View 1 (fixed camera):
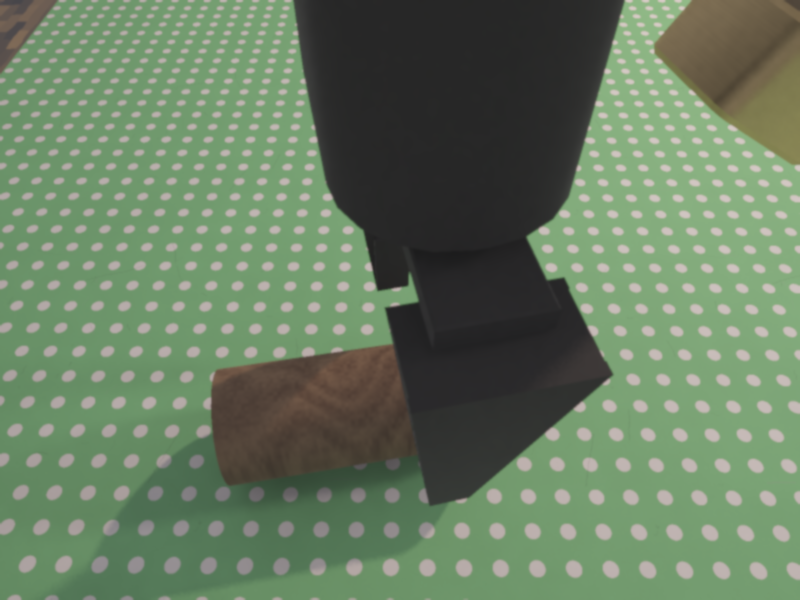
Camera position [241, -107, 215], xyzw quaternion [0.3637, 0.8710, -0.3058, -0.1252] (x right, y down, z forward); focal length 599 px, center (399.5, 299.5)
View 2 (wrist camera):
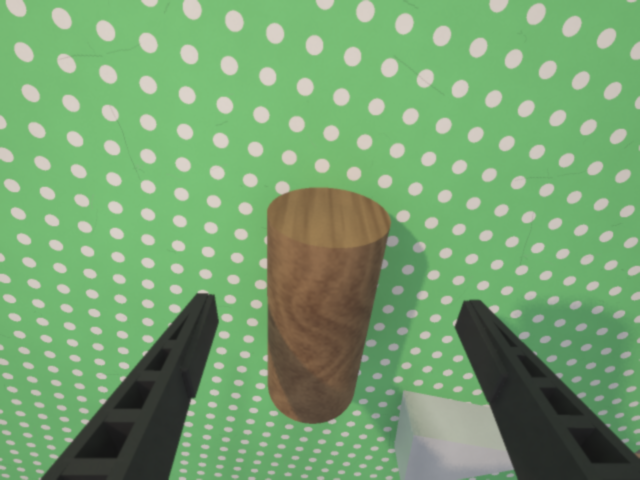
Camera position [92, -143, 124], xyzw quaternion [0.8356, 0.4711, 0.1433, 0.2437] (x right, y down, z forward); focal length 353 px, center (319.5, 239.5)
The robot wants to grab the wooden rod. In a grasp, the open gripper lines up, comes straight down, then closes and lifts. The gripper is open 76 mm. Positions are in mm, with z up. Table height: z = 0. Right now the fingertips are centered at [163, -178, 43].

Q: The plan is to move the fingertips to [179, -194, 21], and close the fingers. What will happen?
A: It's held firmly, and lifts cleanly.

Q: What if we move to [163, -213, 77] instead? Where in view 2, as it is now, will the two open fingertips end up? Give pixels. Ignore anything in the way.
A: [81, 452] and [374, 455]

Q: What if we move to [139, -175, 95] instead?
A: [52, 443] and [540, 449]

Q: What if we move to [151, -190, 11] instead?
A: [192, 241] and [389, 247]

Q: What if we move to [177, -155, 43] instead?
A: [303, 309] and [541, 314]

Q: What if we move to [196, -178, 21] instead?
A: [283, 321] and [466, 325]

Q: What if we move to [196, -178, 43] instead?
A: [277, 365] and [488, 369]
